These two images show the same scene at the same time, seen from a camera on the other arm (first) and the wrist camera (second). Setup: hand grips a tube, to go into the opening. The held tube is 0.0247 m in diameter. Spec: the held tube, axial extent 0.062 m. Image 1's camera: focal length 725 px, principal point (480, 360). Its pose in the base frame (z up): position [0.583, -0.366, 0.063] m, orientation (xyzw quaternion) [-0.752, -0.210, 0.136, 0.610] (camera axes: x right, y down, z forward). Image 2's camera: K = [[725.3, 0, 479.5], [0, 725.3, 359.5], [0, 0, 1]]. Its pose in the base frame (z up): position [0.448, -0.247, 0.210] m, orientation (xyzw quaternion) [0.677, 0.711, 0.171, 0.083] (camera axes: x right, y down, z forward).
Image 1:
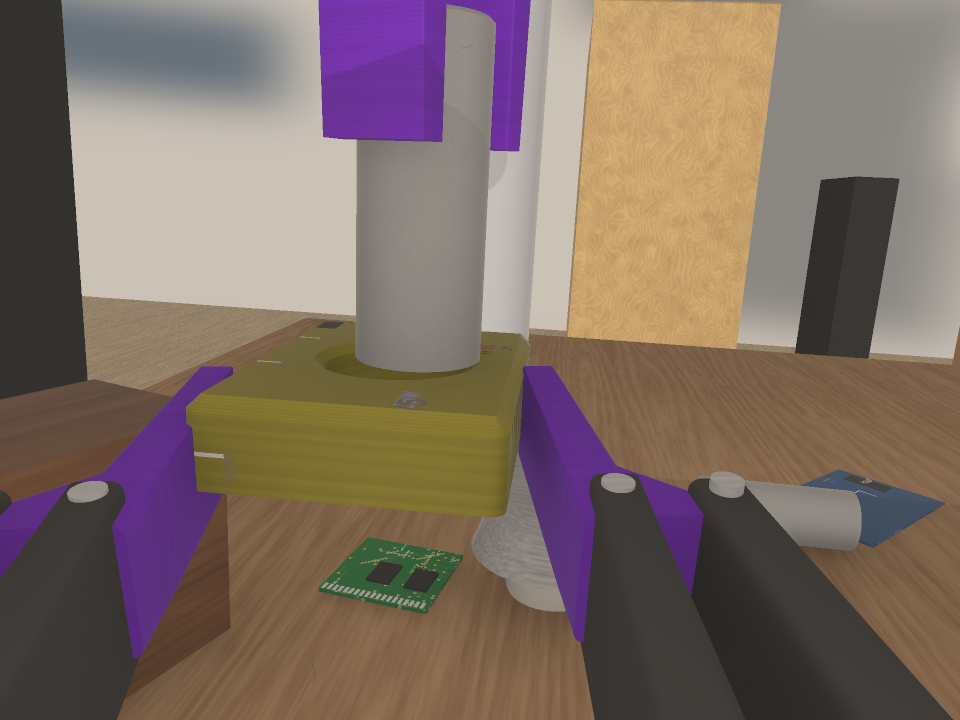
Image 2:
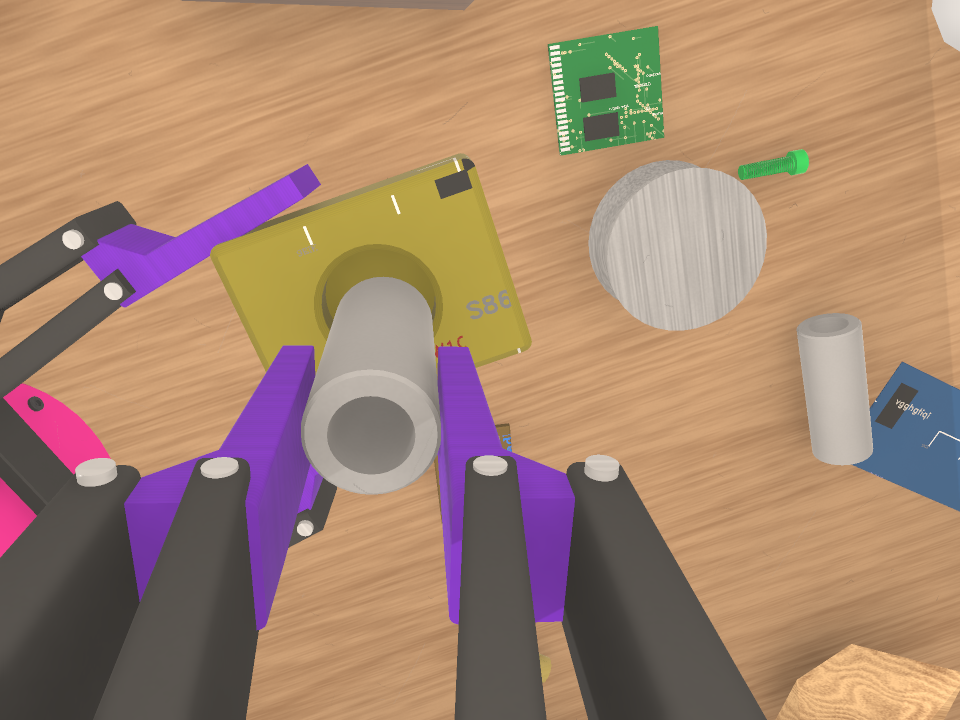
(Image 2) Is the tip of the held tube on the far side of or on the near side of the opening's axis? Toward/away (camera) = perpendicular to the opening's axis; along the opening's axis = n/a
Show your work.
Image 2: leading end at (384, 323), opening at (379, 307)
Image 1: leading end at (418, 355), opening at (397, 358)
Let g be the gap along the axis, d the offset away from image 2's camera, and s the offset to the right in image 2
s ≈ 1.8 mm
In image 2 it looks 3.9 mm out along the axis: 0.29 g + 0.96 d - 0.02 s = 3.9
In image 1 it looks 0.5 mm out along the axis: 0.97 g - 0.16 d + 0.18 s = 0.5
Solving: g = 0.8 mm, d = 3.9 mm
So: Far side
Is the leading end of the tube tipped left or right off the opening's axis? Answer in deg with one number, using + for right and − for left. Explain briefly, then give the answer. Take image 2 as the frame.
Leading end at (384, 323)
50 mm back along its center line: (374, 406)
If it were straight, that would be at (375, 404)
The difference has a component of 0.6 px left
At about 5.27 px/mm, that's 0.6 / 5.27 = 0.1 mm
Its back end leans asin(0.1 / 50) = 0° that way
So: 0
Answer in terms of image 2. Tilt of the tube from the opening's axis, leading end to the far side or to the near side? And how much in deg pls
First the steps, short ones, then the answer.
If it were straight, the tube would be seen about 18° from end-on
It's seen about 19° from end-on
Its back end leans 19 - 18 = 1° to the far side, so its leading end points to the near side
So: 1° to the near side
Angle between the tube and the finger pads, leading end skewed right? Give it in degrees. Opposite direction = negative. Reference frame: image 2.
0
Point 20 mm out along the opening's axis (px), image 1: (398, 258)
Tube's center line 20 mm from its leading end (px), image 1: (420, 255)
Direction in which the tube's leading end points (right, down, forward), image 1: [-0.05, 0.97, 0.25]
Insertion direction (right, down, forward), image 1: [-0.04, 0.97, 0.24]
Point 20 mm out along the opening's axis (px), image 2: (375, 332)
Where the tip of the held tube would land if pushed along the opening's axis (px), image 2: (384, 322)
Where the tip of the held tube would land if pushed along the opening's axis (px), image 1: (418, 359)
